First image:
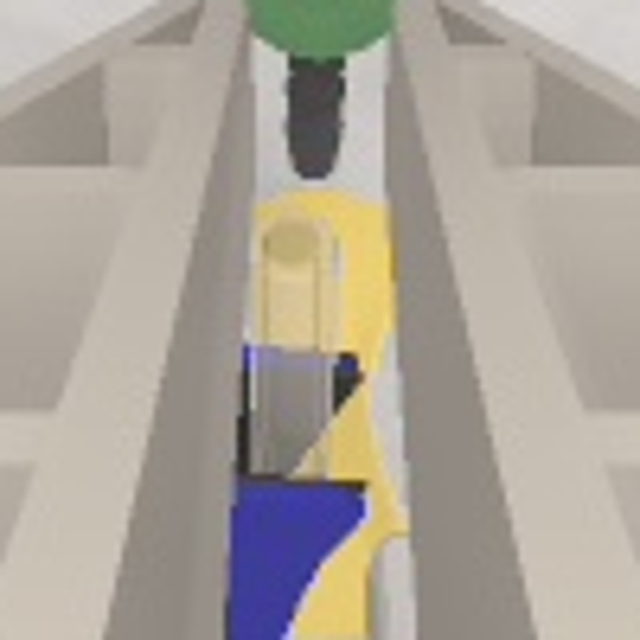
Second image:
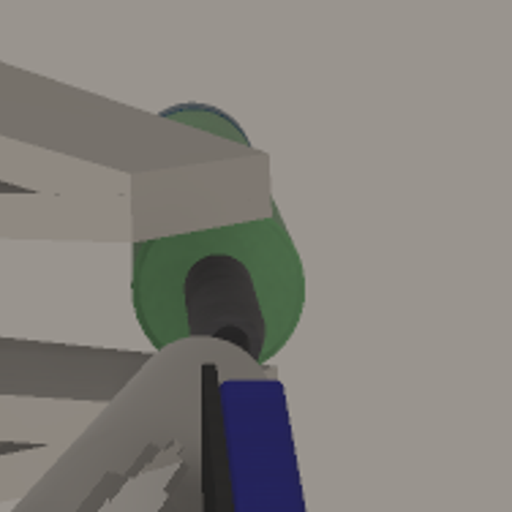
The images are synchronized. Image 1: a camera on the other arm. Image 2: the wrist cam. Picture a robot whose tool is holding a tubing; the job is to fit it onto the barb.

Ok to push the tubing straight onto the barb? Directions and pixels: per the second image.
Not yet. Swing the tubing's rear end 9 degrees right, pivoting on its leading end. Move the tubing 0.0020 m right and 0.0018 m up in the image. Then slide it straight on.
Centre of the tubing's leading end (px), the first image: (292, 242)
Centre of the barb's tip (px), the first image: (313, 161)
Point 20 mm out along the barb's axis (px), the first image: (309, 268)
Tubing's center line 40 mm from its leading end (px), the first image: (292, 462)
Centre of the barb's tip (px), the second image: (230, 345)
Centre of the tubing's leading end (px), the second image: (203, 409)
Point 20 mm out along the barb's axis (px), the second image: (243, 407)
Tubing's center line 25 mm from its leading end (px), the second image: (135, 505)
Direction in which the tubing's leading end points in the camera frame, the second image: [0.18, 0.05, 0.98]
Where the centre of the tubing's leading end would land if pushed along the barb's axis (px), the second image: (199, 374)
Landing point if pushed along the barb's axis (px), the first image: (293, 181)

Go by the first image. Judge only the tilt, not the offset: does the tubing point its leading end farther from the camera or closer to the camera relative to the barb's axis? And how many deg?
Farther, 9 degrees
